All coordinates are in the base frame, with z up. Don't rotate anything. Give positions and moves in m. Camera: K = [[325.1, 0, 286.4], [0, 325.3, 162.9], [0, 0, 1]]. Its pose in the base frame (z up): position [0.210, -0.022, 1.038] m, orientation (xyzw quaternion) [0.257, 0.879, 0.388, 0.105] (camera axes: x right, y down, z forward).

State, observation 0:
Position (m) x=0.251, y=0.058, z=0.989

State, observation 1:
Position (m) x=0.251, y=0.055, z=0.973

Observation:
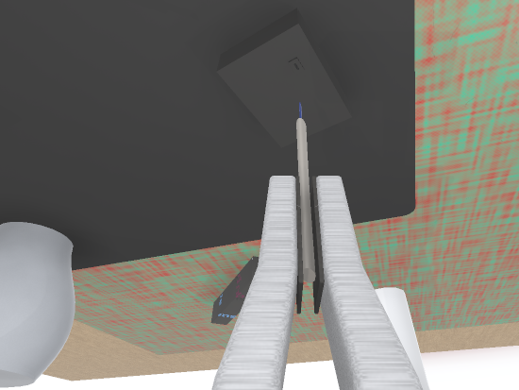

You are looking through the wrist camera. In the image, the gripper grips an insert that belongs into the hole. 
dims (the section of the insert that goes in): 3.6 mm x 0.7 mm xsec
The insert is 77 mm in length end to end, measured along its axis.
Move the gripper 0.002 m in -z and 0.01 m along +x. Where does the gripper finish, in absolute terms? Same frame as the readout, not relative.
x=0.261, y=0.055, z=0.971

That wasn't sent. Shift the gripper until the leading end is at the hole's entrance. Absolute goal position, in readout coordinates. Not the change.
x=0.251, y=0.053, z=0.944
